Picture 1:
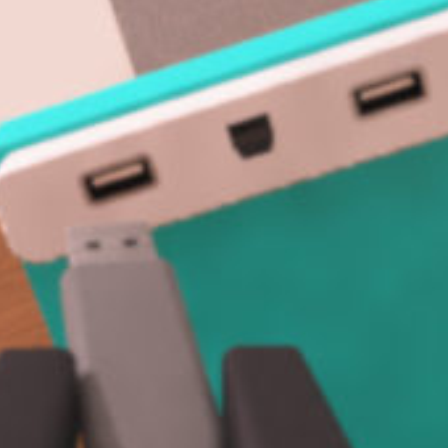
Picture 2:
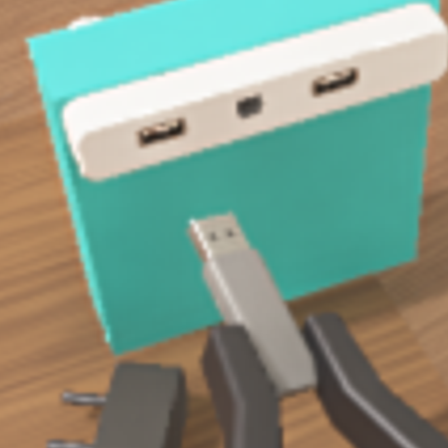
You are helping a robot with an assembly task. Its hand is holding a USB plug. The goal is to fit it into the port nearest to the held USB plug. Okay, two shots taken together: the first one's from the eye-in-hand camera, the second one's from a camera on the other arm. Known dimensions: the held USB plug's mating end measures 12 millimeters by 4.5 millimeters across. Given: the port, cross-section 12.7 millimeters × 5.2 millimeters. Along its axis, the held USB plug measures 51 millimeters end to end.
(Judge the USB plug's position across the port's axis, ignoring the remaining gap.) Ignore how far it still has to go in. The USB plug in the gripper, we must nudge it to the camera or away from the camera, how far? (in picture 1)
Away from the camera, 2.8 mm.

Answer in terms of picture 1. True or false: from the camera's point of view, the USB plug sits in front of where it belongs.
True

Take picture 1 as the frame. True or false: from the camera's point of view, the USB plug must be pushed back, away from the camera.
True

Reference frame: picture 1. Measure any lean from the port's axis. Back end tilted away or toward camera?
away

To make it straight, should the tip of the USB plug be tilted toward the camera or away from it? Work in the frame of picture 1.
The tip should be tilted 13° away from the camera.

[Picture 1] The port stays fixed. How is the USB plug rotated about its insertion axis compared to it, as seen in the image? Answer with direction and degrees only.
clockwise 18 degrees

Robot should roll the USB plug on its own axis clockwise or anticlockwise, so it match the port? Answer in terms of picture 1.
anticlockwise

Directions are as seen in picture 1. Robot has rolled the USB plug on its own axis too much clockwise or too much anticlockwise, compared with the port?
clockwise

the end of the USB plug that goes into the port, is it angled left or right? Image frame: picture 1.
left

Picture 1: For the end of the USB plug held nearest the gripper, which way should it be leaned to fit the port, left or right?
left

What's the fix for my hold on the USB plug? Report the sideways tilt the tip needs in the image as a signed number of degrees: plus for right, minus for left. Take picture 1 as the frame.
10°

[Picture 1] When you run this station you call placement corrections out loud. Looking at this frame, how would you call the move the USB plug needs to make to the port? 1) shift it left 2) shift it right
2
